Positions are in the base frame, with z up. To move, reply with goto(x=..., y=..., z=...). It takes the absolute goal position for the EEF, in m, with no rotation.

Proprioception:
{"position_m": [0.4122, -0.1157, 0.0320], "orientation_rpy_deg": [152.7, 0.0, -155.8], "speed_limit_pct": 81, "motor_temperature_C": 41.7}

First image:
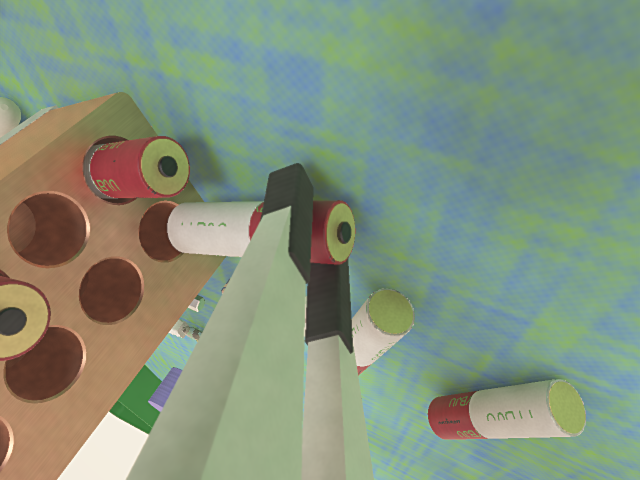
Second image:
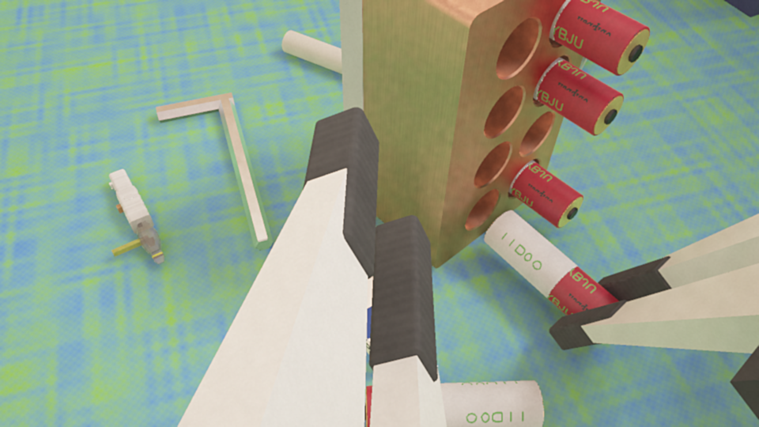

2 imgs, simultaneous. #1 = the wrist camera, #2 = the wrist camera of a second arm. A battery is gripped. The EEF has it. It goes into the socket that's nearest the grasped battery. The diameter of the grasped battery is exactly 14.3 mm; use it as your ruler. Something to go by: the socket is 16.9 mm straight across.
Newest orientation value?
[152.7, 0.0, -155.8]
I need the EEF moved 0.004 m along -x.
goto(x=0.4082, y=-0.1157, z=0.0320)
